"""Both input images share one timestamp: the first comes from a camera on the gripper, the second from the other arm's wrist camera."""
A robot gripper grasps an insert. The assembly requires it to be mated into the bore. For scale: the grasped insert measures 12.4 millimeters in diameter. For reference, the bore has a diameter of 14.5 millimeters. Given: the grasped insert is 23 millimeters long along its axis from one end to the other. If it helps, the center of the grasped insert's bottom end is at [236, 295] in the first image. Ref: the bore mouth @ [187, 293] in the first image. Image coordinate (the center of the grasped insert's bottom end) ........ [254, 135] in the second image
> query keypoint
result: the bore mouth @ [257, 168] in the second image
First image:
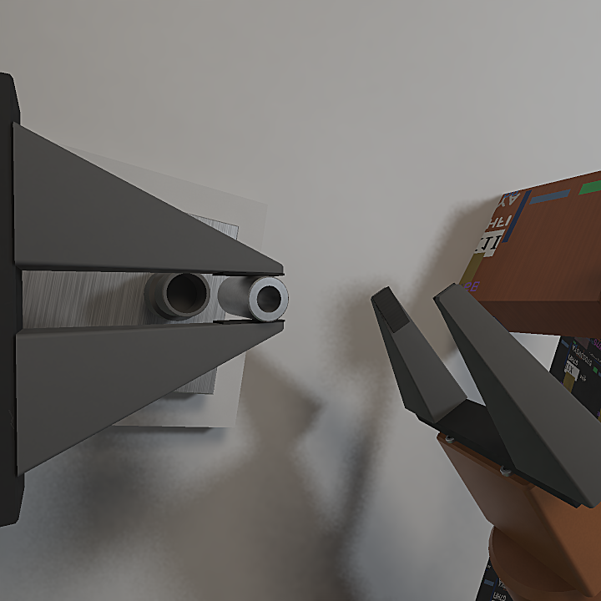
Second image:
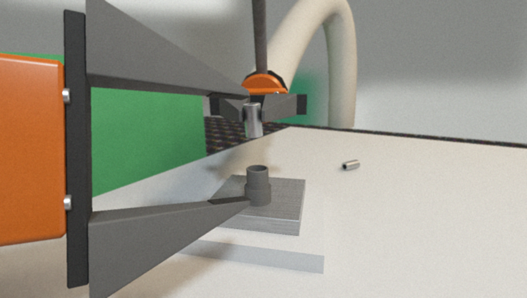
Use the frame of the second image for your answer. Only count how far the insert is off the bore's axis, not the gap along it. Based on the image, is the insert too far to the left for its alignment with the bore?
Yes
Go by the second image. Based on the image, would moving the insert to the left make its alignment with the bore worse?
Yes
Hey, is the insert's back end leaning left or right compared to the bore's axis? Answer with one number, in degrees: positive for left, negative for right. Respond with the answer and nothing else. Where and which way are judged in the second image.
3
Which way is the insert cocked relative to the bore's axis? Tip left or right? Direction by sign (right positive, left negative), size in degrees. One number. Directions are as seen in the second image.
3
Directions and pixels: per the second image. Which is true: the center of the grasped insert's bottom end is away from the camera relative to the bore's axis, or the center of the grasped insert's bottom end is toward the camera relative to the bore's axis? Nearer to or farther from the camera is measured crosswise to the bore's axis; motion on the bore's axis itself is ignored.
Toward
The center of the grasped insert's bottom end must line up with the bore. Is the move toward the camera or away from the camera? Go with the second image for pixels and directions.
Away
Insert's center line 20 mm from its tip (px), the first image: [264, 298]
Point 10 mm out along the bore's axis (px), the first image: [194, 292]
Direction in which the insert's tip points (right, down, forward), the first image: [-0.51, -0.05, 0.86]
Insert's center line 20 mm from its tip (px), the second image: [252, 108]
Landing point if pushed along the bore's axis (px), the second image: [255, 171]
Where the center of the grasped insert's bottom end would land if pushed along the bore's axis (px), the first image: [210, 296]
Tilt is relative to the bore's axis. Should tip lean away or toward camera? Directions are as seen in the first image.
away
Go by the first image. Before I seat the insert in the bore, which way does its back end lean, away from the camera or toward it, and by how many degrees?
Away from the camera, by 2 degrees.
